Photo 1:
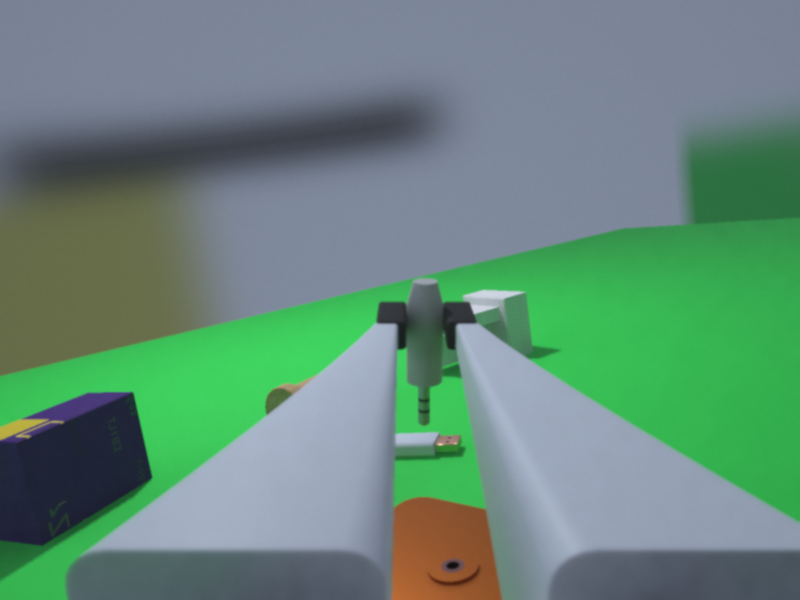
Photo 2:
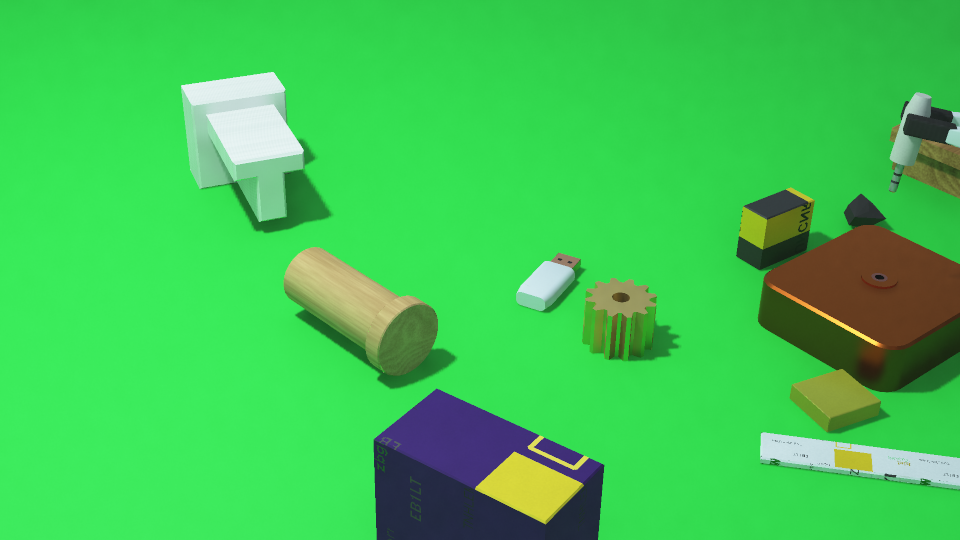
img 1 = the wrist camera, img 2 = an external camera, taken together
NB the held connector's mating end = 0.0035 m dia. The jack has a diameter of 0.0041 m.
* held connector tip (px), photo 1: (423, 423)
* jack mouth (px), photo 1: (452, 565)
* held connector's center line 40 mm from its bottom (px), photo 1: (425, 293)
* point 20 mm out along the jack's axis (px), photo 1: (444, 504)
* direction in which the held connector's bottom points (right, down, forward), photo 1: [0.00, 0.96, 0.28]
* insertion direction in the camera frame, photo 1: [0.14, 0.98, 0.16]
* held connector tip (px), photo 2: (892, 191)
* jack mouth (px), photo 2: (879, 277)
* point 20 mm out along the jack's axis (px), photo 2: (887, 238)
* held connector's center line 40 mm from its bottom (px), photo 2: (920, 103)
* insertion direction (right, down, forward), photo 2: [-0.02, 0.85, 0.53]
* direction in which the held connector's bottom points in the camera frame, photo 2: [-0.17, 0.89, 0.43]
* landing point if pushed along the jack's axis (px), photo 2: (874, 279)
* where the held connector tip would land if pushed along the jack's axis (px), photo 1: (444, 562)

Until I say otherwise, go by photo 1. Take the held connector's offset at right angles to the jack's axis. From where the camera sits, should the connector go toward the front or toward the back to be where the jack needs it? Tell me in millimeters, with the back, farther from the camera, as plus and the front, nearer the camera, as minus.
-2 mm

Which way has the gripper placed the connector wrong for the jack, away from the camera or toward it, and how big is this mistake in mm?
Away from the camera, 2 mm.

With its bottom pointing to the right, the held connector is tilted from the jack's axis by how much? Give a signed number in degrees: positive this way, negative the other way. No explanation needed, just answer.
-8

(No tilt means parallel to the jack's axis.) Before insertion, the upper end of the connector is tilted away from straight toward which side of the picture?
Right

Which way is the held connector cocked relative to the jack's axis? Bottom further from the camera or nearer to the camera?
further

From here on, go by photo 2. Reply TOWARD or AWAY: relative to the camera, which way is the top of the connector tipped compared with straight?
AWAY

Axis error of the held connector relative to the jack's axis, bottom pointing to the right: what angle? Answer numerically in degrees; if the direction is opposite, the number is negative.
-6
